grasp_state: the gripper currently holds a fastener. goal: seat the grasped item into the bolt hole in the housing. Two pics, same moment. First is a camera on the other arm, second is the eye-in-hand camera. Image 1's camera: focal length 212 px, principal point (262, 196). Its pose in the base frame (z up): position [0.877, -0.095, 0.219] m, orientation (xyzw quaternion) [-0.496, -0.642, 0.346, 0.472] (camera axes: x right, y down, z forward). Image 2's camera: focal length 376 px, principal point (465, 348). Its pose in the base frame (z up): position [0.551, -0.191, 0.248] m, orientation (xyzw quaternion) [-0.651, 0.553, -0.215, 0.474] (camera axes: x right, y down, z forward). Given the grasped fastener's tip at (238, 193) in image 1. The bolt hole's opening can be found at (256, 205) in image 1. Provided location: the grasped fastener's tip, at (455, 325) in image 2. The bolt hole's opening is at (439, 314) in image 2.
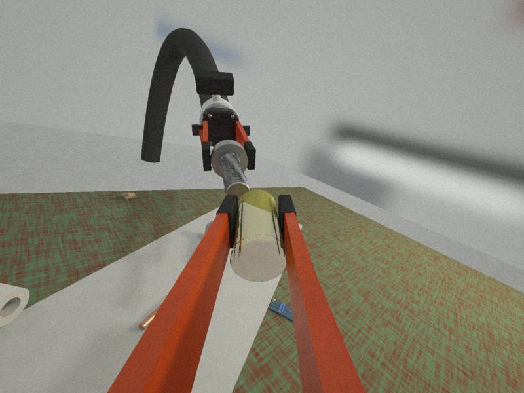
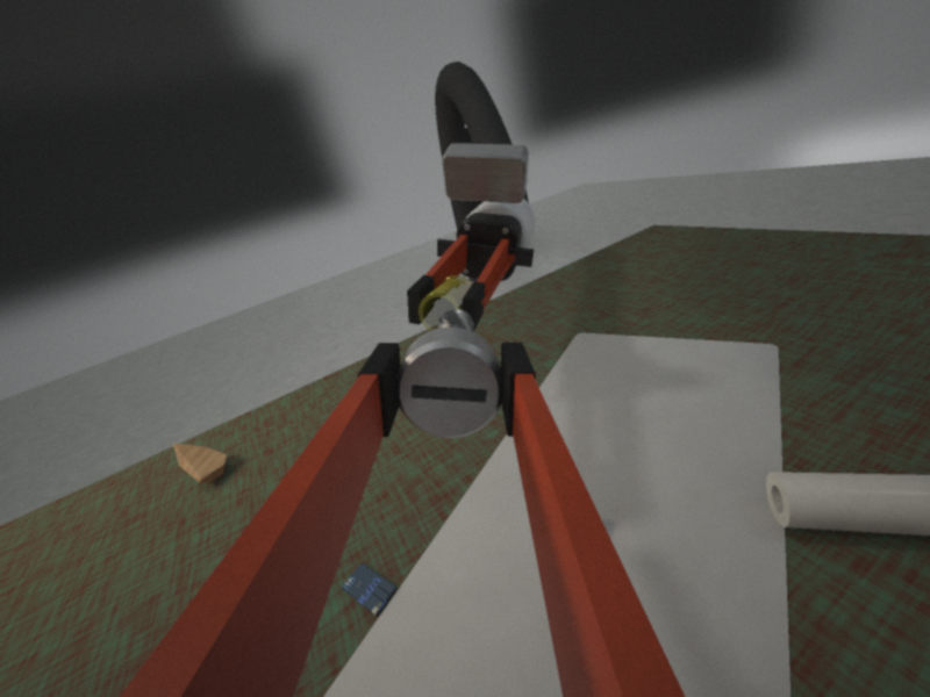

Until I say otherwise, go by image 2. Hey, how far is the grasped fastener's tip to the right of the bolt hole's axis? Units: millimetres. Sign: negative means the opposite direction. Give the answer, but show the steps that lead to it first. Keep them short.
Tip at (455, 325), bolt hole at (439, 314)
Gap along the axis ≈ 18.0 mm
Pushed straight in, it lands at (461, 316)
Its miss has a component of 22.4 px to the right
Scale that way ≈ 1.64 px/mm
Offset = 22.4 / 1.64 = 13.7 mm
Answer: 13.7
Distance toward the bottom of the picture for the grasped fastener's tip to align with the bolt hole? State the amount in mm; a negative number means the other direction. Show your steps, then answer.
Tip at (455, 325), bolt hole at (439, 314)
Gap along the axis ≈ 18.0 mm
Pushed straight in, it lands at (461, 316)
Its miss has a component of 1.6 px toward the bottom of the picture
Scale that way ≈ 1.62 px/mm
Offset = 1.6 / 1.62 = 1.0 mm
Answer: -1.0
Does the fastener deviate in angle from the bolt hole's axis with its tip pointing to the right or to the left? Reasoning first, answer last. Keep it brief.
Tip at (455, 325)
50 mm back along its center line: (452, 358)
If it were straight, that would be at (432, 358)
The difference has a component of 20.1 px to the right
At about 2.29 px/mm, that's 20.1 / 2.29 = 8.8 mm
Its rear end leans asin(8.8 / 50) = 10° that way, so its tip points to the left
Answer: left
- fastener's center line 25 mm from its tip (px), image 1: (234, 179)
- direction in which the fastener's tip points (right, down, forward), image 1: [0.22, 0.51, -0.83]
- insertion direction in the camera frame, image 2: [0.18, -0.34, 0.92]
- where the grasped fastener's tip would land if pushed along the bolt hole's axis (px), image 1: (237, 206)
